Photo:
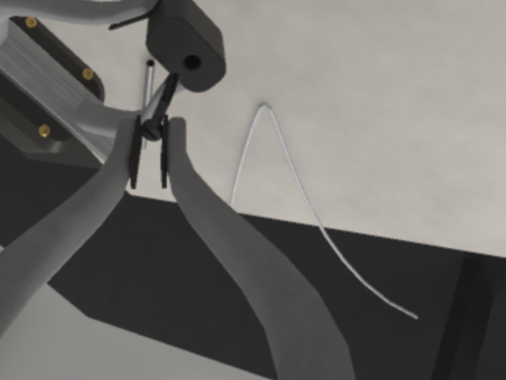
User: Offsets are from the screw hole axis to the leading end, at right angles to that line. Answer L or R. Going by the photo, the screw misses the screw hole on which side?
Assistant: L
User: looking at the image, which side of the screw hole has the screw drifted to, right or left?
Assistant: left
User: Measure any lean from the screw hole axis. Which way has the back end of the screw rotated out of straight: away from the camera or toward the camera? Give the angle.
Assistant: Away from the camera, 12°
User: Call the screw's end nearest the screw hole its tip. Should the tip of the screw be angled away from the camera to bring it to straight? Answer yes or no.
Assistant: yes
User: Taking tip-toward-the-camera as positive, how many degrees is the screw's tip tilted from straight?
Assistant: 12 degrees
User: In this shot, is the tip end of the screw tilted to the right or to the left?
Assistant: It's tilted to the right.
